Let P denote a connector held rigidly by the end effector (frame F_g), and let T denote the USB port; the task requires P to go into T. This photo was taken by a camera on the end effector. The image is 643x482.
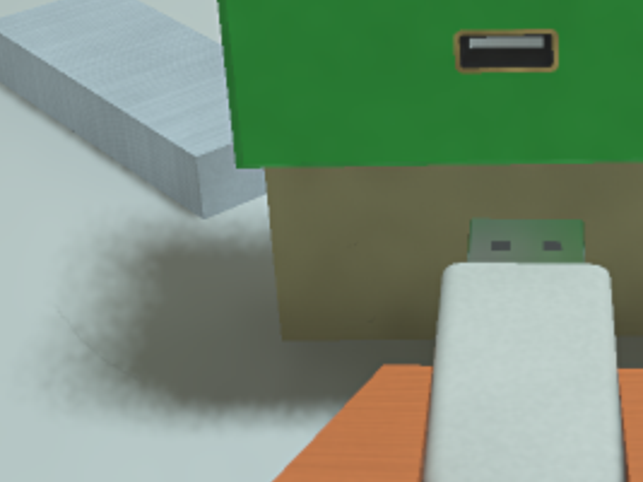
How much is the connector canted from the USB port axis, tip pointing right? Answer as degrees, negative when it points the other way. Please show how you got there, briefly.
Tip at (526, 236)
30 mm back along its center line: (524, 408)
If it were straight, that would be at (528, 410)
The difference has a component of 3.6 px left
At about 11.19 px/mm, that's 3.6 / 11.19 = 0.3 mm
Its rear end leans asin(0.3 / 30) = 1° that way, so its tip points right
So: 1
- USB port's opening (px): (506, 51)
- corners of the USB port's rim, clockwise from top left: (459, 35), (553, 33), (553, 66), (460, 68)
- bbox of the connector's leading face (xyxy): [470, 217, 583, 255]
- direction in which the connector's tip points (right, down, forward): [0.02, -0.45, 0.89]
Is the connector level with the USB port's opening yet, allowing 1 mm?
no
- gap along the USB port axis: 44.8 mm
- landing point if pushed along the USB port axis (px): (524, 59)
